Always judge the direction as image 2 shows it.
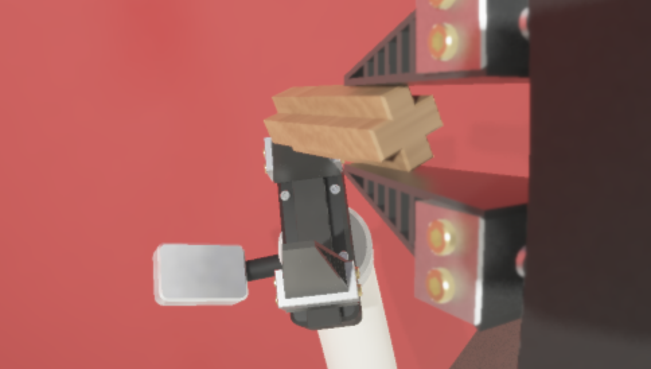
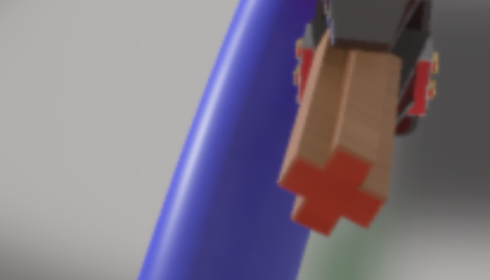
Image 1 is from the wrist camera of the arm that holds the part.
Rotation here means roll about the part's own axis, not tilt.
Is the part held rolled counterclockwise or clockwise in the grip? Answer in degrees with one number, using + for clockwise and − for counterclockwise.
24
